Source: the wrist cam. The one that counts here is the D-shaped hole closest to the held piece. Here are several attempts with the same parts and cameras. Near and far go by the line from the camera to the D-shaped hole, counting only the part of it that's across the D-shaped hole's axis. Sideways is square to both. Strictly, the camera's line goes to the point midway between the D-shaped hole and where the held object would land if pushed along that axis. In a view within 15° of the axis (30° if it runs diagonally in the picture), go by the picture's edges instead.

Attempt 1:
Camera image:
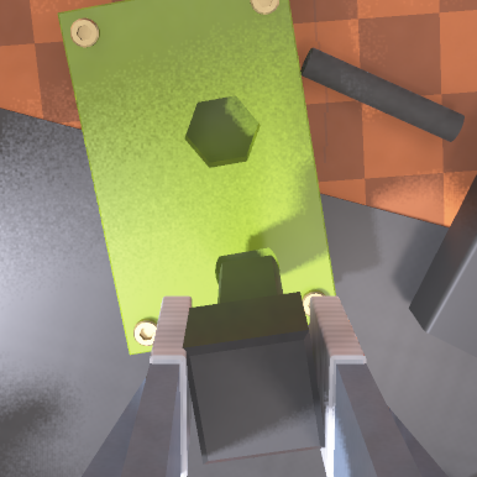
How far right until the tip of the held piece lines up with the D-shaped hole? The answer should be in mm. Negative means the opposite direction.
-0.4
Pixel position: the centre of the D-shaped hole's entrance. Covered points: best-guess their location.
[247, 271]
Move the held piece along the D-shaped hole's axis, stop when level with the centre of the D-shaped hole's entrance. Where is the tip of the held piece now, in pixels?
[248, 261]
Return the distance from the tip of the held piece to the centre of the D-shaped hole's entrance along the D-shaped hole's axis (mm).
10.9 mm

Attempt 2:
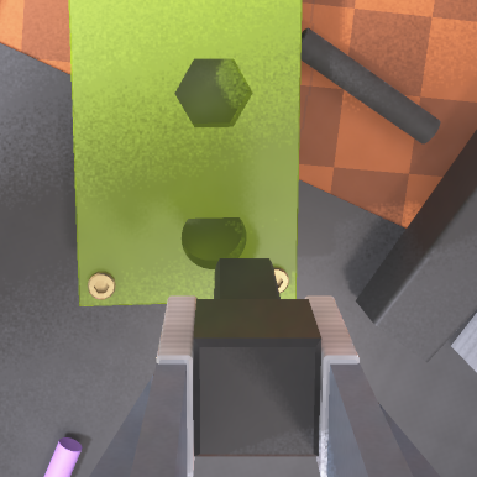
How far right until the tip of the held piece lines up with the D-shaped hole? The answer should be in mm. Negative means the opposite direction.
-3.4
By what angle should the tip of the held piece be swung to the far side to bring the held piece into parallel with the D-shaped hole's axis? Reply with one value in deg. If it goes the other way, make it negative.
-2
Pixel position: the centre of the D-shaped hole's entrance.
[214, 237]
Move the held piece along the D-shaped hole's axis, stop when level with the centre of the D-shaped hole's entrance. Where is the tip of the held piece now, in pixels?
[239, 261]
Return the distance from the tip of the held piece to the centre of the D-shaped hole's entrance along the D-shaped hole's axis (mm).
10.2 mm

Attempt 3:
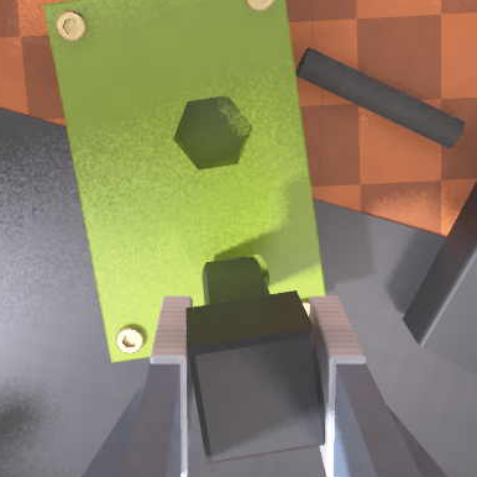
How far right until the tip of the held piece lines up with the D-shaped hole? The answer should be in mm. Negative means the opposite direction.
0.9
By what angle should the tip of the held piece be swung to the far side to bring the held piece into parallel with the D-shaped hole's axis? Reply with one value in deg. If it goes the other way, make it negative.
0
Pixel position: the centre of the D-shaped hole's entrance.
[235, 278]
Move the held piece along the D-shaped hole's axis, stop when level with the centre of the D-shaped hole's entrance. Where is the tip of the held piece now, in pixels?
[231, 271]
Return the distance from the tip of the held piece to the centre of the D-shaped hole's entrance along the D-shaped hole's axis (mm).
3.3 mm

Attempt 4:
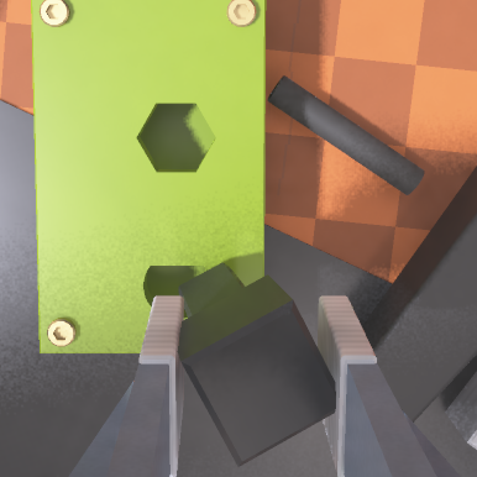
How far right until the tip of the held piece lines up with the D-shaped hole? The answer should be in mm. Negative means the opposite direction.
-7.2
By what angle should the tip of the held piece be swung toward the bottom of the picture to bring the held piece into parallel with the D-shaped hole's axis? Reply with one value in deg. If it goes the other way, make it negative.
0
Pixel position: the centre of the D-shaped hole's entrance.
[177, 286]
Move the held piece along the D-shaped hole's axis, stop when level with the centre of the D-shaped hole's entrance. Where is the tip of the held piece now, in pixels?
[208, 285]
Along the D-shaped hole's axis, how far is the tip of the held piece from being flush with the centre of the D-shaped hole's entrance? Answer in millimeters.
Unclear when looking along the axis: probably 0 to 20 mm. A side view would help.

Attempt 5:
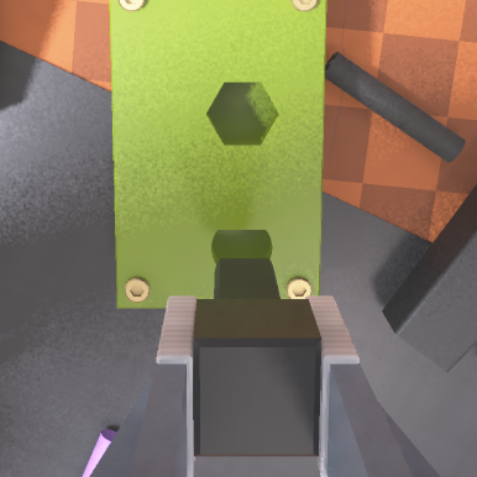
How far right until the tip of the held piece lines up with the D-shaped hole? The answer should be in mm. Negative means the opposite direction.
0.0
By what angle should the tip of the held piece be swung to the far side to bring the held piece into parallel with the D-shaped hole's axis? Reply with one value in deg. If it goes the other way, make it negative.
0
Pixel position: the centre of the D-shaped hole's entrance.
[241, 248]
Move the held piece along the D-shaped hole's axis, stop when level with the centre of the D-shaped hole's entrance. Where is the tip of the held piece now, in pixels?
[241, 248]
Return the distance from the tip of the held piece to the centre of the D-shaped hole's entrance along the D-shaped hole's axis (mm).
23.0 mm
